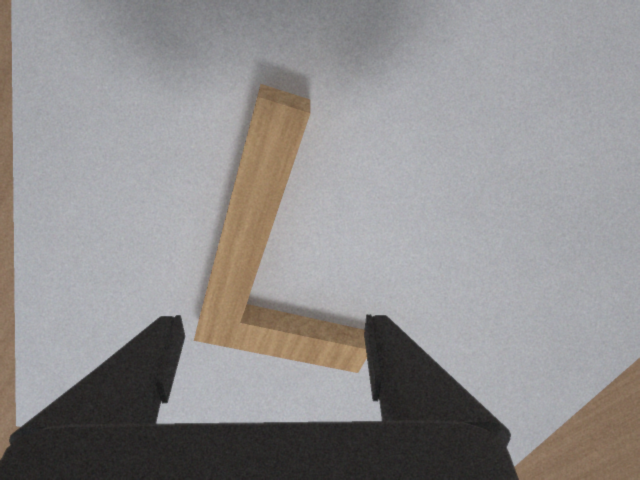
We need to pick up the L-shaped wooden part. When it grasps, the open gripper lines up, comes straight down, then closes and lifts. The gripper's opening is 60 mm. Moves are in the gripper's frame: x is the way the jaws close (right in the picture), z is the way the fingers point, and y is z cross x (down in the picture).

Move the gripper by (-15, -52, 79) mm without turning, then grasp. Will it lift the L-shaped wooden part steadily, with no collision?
No

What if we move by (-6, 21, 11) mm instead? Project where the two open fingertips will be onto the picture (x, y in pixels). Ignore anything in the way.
(182, 342) and (342, 341)

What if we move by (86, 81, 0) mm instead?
(410, 454) and (546, 452)

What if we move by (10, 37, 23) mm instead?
(231, 346) and (375, 345)

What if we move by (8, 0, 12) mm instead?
(213, 299) and (383, 299)

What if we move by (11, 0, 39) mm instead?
(232, 251) and (382, 251)

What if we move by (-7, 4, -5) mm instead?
(160, 343) and (344, 342)

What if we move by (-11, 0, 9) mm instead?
(156, 305) and (330, 305)

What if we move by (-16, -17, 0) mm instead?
(124, 287) and (318, 287)
